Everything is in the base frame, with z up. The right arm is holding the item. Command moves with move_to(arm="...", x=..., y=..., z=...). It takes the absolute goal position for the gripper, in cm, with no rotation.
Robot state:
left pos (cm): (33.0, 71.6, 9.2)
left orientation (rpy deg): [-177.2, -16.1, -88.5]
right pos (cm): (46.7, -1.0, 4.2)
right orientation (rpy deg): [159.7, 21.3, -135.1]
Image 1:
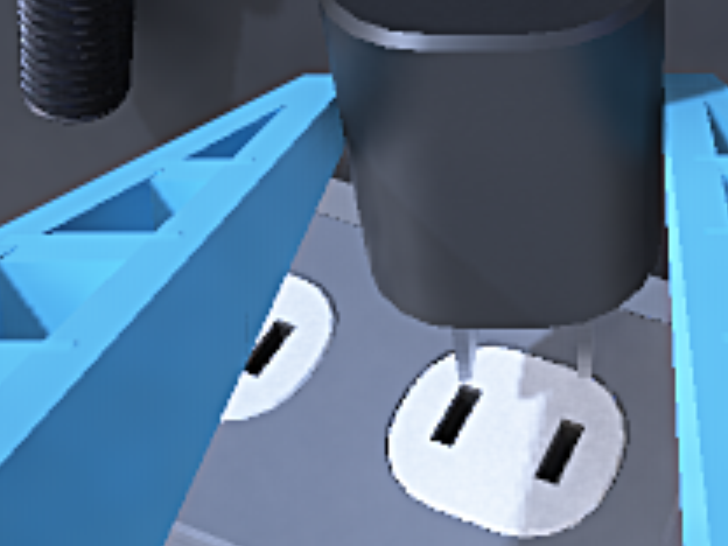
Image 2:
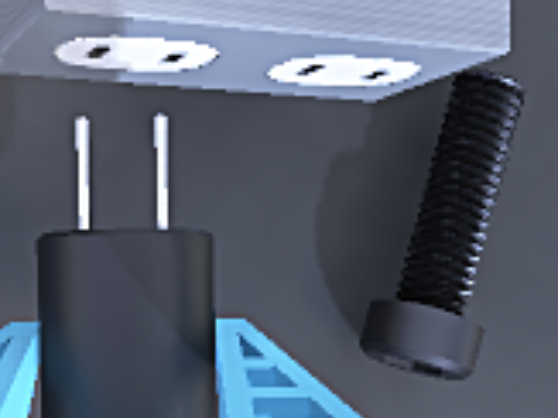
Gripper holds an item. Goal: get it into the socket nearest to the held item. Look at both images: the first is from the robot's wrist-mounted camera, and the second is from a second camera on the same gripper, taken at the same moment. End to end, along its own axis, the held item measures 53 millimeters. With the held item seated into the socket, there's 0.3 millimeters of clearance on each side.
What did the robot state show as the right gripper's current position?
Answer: (46.7, -1.0, 4.2)
